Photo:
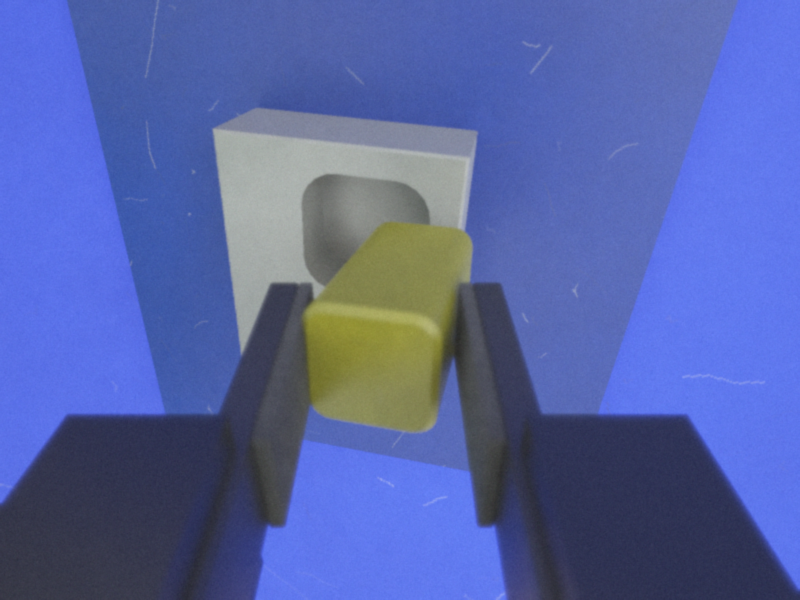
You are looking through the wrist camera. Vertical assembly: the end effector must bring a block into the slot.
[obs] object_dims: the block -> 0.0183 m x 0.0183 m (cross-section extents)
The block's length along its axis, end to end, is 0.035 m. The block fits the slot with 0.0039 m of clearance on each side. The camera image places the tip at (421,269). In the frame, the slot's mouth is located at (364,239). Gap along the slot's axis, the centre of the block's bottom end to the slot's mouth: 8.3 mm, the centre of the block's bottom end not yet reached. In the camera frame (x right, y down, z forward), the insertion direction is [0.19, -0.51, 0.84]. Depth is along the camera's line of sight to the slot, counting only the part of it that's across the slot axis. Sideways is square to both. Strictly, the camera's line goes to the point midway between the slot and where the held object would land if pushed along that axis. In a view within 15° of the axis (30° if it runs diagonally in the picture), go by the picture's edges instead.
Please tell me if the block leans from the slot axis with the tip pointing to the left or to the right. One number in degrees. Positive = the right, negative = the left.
4
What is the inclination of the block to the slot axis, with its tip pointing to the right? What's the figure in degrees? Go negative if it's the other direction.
4
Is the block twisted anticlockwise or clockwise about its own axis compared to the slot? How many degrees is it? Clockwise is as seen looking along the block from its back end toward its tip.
3° anticlockwise
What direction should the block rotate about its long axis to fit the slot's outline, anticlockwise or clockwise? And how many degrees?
3° clockwise
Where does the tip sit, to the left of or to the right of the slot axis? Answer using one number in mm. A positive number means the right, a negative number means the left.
12.6
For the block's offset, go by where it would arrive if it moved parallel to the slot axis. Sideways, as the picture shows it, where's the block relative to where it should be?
Too far right
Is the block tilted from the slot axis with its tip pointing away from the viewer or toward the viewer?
away
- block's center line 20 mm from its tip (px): (396,319)
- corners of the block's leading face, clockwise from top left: (379,223), (468,232), (462,314), (379,303)
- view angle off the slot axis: 29°
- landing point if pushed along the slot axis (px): (428,251)
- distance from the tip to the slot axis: 13.2 mm
